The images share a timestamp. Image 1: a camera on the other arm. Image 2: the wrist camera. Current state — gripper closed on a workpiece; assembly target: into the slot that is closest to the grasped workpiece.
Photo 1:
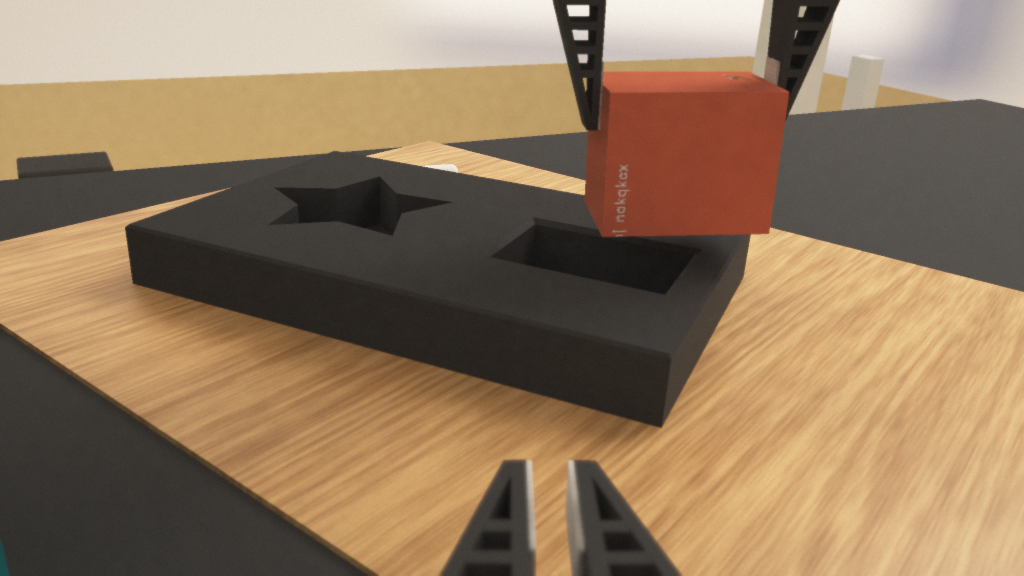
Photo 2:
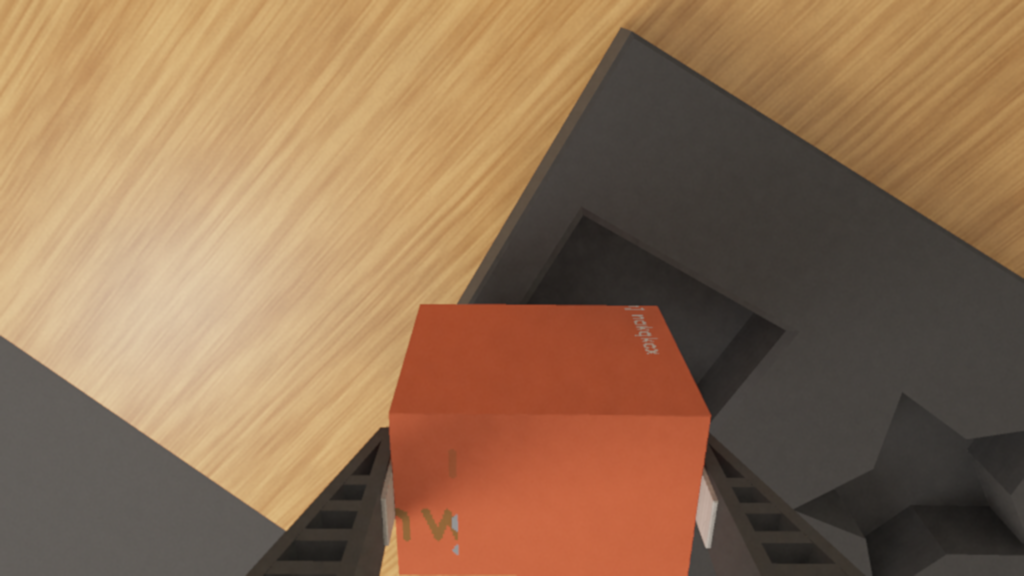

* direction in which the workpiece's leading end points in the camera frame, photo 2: [-0.01, -0.39, 0.92]
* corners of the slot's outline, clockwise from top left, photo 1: [486, 254], [535, 219], [695, 250], [663, 292]
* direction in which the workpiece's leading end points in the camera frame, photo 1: [-0.01, 0.91, 0.41]
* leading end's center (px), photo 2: [536, 372]
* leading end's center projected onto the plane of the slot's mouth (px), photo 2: [536, 349]

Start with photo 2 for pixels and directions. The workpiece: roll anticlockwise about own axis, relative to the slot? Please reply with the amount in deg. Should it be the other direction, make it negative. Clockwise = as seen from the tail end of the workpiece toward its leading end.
29

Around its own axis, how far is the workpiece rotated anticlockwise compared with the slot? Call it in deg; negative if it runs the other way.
29

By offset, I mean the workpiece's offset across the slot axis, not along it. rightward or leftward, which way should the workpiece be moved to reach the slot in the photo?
rightward

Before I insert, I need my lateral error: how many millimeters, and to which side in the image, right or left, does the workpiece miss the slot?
27.3 mm, left
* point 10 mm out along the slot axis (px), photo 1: [595, 225]
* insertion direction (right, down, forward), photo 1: [-0.05, 0.92, 0.40]
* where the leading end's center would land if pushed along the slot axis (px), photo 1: [667, 250]
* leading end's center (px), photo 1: [672, 217]
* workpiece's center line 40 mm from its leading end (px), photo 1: [682, 102]
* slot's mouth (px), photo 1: [593, 252]
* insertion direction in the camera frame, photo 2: [0.03, -0.39, 0.92]

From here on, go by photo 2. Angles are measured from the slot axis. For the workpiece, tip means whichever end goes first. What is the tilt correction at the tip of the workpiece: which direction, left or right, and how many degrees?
Right, 2°
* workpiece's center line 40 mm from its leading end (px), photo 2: [544, 475]
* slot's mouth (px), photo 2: [641, 343]
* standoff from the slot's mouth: 12.6 mm
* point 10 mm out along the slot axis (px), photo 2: [647, 361]
